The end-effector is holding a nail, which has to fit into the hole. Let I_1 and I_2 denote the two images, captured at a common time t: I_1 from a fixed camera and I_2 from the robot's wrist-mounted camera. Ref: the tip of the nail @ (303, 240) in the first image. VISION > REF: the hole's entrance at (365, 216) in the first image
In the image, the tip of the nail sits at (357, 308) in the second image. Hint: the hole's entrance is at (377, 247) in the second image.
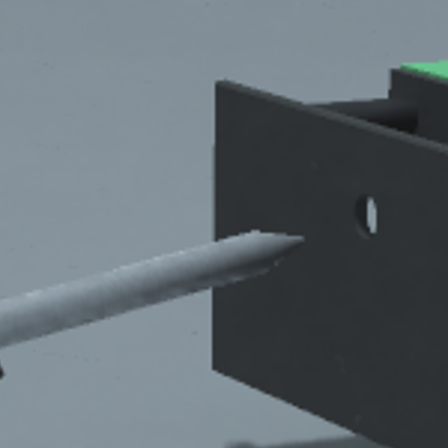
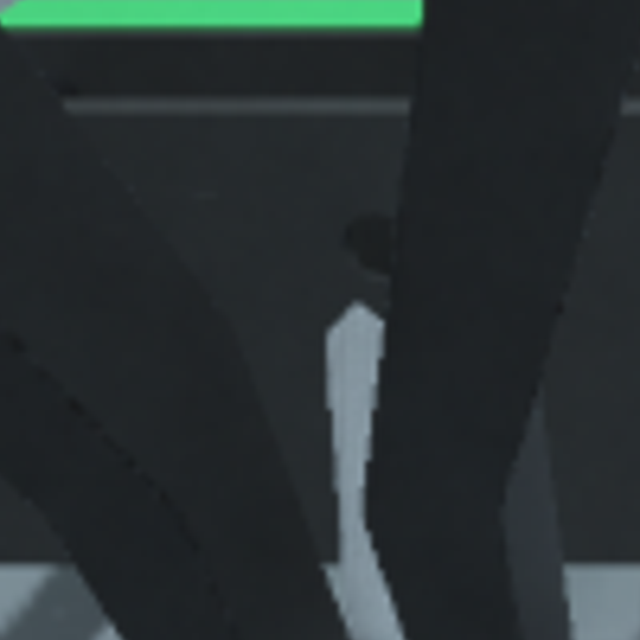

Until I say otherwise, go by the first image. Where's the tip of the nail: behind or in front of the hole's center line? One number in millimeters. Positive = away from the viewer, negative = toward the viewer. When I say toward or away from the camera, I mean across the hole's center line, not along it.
0
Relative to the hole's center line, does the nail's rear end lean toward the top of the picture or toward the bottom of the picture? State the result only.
Down
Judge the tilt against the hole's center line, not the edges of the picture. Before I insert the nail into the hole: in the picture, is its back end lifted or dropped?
Dropped
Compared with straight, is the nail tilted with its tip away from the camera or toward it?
It's tilted with its tip away from the camera.
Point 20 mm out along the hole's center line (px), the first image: (222, 228)
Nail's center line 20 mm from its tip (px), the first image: (183, 273)
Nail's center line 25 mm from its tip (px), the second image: (373, 444)
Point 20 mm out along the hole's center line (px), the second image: (314, 326)
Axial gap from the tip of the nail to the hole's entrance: 9 mm
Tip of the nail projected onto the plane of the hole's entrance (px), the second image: (383, 274)
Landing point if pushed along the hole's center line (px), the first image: (365, 234)
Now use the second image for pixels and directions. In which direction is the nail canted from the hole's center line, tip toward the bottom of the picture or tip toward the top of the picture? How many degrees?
4.5° up
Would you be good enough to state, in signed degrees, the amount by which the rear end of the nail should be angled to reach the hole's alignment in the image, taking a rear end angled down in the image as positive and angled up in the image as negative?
-4.5°
